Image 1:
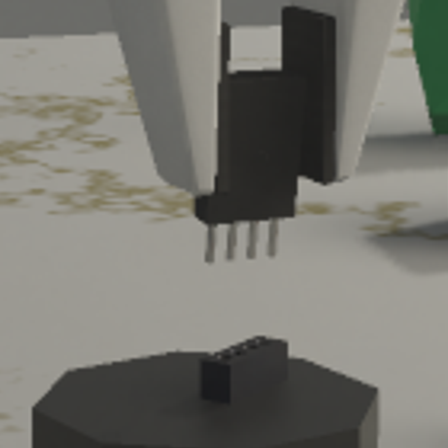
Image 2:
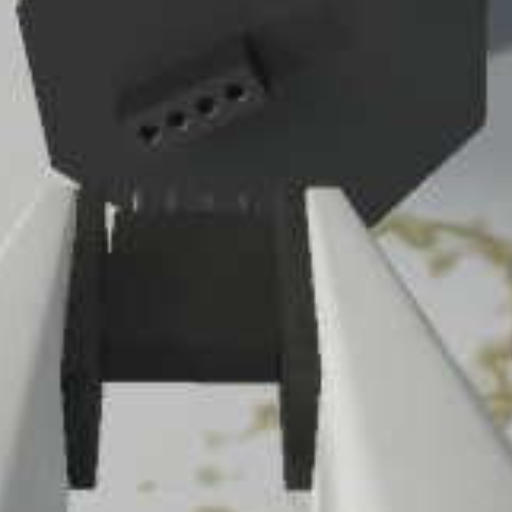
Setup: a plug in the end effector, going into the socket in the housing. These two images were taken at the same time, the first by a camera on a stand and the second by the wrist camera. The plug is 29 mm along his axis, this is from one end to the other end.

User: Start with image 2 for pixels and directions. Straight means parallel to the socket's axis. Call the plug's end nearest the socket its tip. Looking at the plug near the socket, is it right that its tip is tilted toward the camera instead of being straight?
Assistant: No
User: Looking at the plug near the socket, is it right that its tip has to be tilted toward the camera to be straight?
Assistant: Yes
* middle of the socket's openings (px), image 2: (192, 113)
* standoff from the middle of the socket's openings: 14.1 mm
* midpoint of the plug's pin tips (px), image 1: (240, 258)
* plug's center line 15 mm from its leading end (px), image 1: (248, 164)
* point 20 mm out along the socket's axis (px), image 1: (244, 221)
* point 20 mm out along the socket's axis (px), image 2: (191, 227)
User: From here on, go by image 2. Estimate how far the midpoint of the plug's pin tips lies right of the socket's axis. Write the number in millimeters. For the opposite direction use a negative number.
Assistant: 0.3
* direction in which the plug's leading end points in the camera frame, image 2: [0.02, -0.55, 0.84]
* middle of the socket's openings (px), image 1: (244, 349)
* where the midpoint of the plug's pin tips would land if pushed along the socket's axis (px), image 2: (195, 119)
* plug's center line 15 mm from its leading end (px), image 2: (192, 275)
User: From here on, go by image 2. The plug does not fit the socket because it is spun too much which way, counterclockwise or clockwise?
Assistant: clockwise
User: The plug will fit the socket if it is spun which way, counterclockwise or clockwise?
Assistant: counterclockwise
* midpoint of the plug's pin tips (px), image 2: (194, 197)
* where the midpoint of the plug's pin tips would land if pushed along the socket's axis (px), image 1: (240, 348)
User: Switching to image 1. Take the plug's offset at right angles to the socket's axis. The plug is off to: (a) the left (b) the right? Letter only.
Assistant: a
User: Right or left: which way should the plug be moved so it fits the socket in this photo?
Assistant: right
